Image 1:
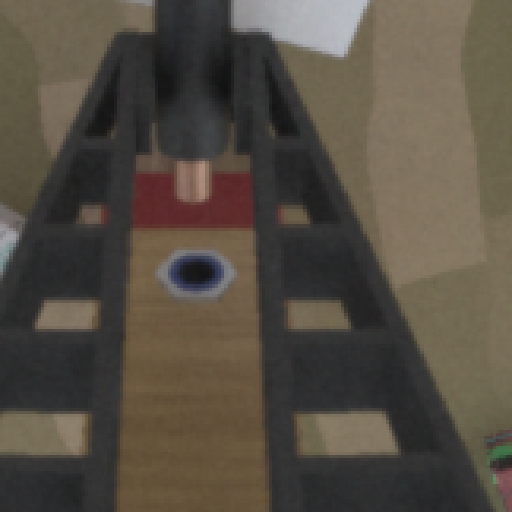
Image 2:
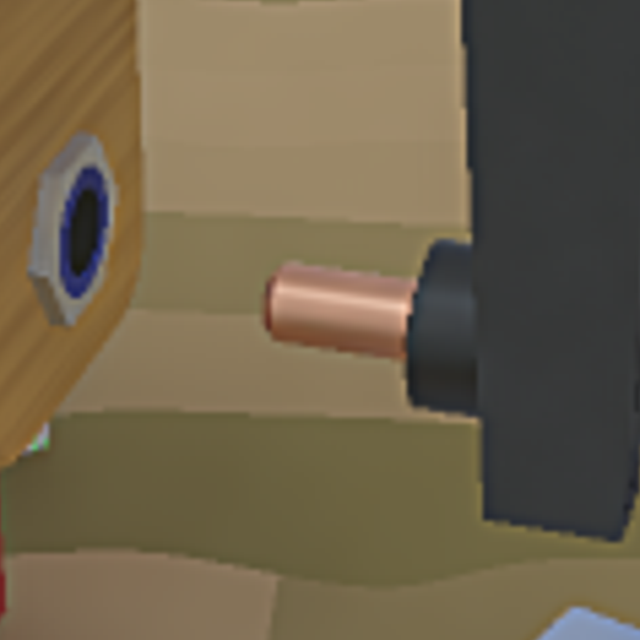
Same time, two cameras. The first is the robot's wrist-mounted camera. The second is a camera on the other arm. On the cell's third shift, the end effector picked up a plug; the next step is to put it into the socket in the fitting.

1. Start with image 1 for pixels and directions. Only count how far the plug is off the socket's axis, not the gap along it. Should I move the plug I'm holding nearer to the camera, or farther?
I should move it nearer.
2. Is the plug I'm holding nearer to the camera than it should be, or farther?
It's farther than it should be.
